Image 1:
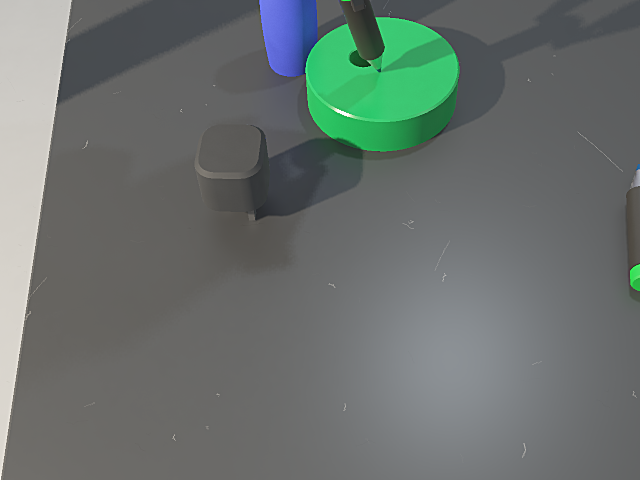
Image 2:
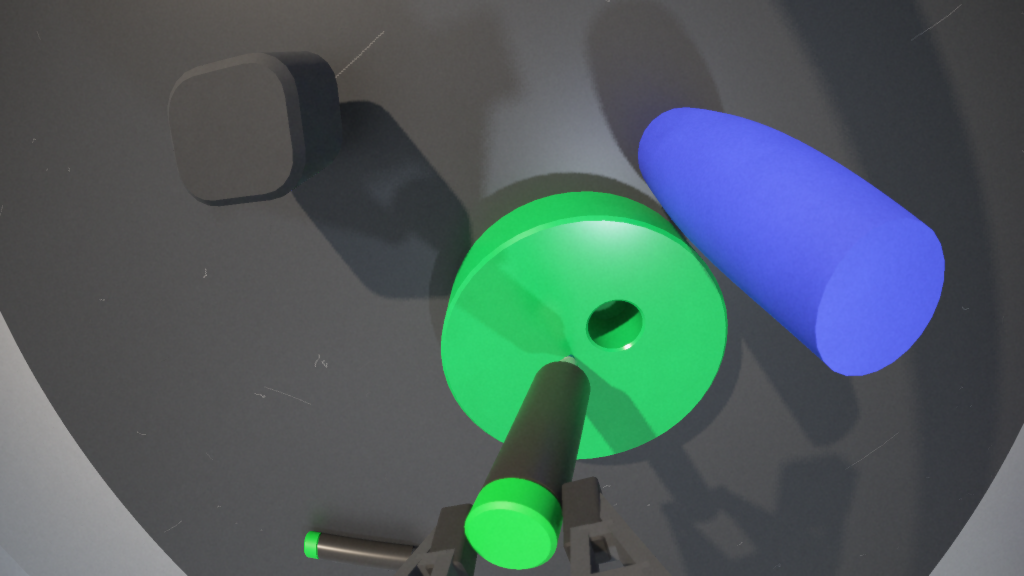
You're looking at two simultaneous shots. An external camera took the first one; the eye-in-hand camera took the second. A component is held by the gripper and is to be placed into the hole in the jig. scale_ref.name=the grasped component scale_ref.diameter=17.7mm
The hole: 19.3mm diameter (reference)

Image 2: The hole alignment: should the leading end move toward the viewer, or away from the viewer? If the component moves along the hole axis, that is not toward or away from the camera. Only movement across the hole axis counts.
toward
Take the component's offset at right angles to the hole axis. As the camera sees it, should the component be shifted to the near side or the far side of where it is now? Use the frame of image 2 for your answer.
the near side
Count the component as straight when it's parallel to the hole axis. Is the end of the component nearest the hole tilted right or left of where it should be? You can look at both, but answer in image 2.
right
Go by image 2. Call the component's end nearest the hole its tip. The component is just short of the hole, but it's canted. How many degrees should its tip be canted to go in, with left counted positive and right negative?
+9.0°
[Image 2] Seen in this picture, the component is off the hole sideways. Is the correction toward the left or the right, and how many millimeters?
Toward the right, 17.5 mm
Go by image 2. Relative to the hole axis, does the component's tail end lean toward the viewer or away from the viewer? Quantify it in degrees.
15.5° toward
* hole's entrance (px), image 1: (363, 56)
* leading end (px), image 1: (379, 71)
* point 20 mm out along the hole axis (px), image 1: (363, 34)
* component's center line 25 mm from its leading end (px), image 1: (371, 49)
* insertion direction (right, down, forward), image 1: [0.04, 0.60, 0.80]
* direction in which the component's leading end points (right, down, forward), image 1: [0.27, 0.40, 0.88]
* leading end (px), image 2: (571, 356)
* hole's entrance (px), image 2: (615, 326)
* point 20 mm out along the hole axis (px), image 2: (627, 359)
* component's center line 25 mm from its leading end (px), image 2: (561, 387)
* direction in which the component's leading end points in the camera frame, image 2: [0.23, -0.24, 0.94]
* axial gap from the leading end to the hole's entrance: 0.04 cm
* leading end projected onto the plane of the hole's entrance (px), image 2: (571, 356)
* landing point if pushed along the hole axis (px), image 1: (379, 72)
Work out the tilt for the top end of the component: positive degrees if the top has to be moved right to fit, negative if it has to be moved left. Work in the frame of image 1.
+12.7°
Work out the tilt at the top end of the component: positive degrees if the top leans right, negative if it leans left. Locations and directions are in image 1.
-12.7°
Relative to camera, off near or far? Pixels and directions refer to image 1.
Near
